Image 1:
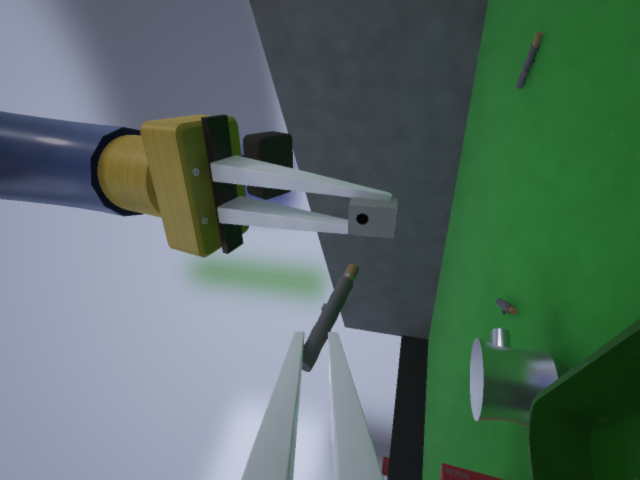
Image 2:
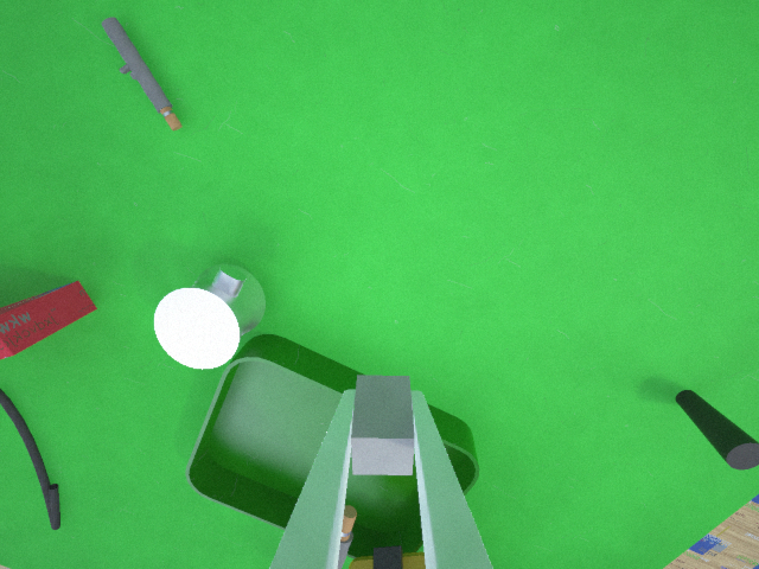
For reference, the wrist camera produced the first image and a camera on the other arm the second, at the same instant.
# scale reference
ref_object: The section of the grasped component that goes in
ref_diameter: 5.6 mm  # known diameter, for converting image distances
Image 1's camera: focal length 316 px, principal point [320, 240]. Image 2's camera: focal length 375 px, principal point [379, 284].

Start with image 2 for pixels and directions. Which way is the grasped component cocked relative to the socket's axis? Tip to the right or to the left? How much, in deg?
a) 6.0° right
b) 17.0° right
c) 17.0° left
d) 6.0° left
b
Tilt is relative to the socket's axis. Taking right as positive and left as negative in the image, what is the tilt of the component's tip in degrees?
17.0°
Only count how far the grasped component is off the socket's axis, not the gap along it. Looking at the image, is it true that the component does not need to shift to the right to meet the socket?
No
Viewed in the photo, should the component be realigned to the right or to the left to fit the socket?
Right
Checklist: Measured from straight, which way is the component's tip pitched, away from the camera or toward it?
The tip is pitched 13.6° away from the camera.
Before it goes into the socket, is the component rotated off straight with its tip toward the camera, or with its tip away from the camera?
It's rotated with its tip away from the camera.
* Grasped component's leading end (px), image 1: [353, 267]
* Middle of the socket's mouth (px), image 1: [362, 219]
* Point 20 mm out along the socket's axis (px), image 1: [358, 234]
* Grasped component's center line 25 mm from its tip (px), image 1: [333, 307]
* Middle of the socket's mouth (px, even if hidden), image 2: [386, 452]
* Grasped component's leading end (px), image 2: [349, 511]
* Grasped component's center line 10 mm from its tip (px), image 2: [342, 533]
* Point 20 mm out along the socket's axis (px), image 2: [385, 492]
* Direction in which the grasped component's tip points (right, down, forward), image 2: [0.28, -0.93, -0.22]
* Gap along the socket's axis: 30 mm
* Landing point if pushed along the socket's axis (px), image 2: [346, 454]
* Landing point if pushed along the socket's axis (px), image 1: [359, 239]
